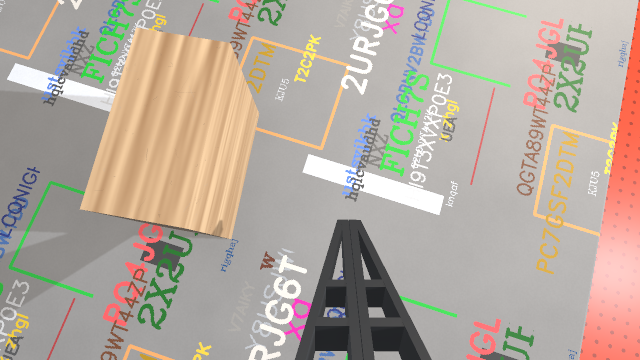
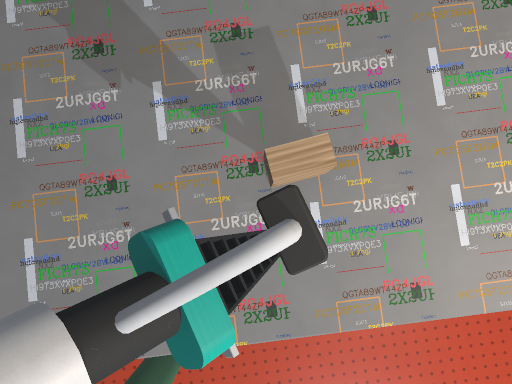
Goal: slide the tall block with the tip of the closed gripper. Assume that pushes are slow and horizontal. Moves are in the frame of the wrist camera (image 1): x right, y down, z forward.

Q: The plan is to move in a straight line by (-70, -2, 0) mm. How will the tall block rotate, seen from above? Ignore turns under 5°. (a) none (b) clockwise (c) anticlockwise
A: b

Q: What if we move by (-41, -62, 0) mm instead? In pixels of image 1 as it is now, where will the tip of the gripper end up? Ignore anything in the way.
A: (227, 41)

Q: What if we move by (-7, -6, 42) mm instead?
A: (327, 201)

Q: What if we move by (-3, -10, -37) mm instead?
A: (347, 203)

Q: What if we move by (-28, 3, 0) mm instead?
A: (266, 235)

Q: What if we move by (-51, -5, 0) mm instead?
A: (199, 211)

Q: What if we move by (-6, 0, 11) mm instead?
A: (329, 221)

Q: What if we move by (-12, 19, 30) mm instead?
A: (315, 261)

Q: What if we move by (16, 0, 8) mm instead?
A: (390, 222)
